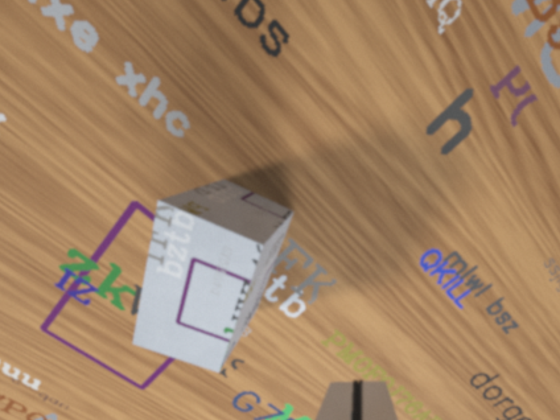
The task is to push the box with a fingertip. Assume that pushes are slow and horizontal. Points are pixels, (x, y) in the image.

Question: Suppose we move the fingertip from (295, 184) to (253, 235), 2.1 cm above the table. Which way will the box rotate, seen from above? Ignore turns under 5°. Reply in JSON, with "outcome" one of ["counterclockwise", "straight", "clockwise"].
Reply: {"outcome": "straight"}

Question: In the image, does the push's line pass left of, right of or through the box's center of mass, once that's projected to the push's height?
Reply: Through it

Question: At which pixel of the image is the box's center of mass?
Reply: (221, 271)

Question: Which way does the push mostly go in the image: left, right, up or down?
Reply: down
